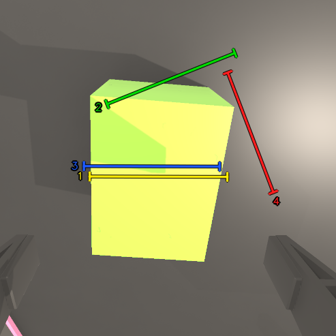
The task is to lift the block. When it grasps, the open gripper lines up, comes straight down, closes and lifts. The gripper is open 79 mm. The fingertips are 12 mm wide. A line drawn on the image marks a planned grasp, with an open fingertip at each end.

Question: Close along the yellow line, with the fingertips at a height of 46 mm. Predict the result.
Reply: It's held firmly, and lifts cleanly.
